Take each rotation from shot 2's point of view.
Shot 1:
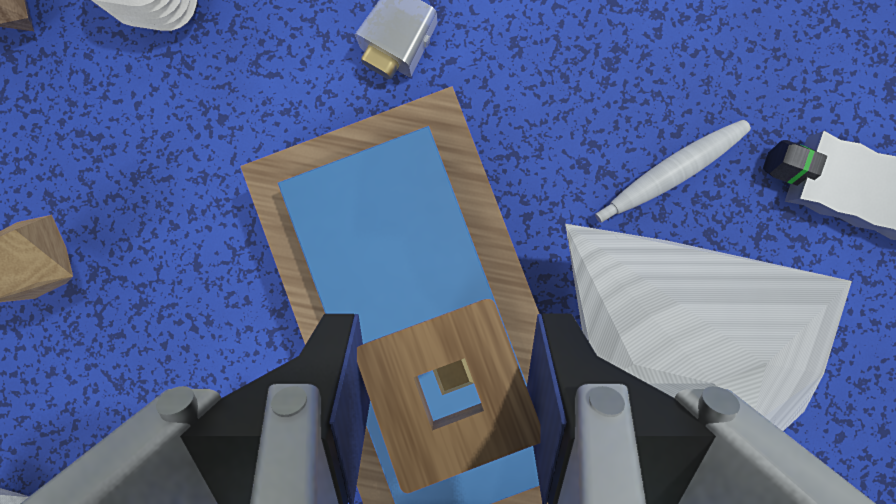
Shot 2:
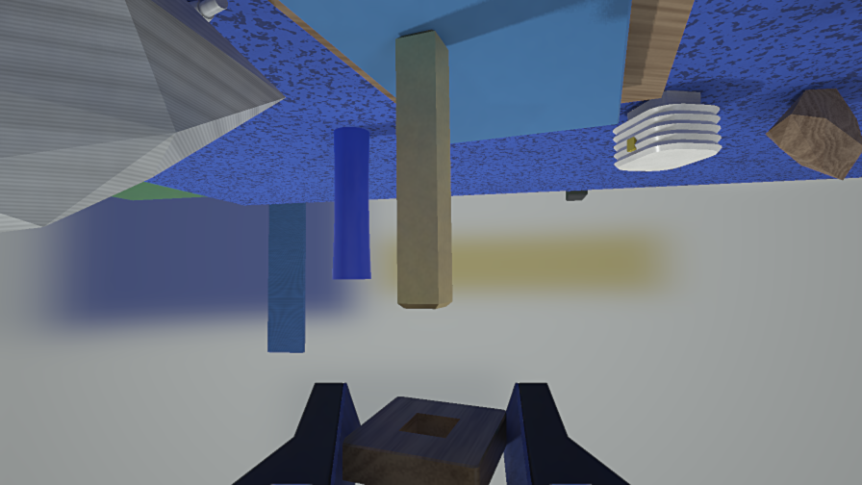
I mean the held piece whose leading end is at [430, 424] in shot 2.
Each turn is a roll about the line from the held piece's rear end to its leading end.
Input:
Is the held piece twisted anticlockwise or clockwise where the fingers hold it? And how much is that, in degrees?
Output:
clockwise, 20°
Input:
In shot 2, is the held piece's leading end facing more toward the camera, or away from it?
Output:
toward
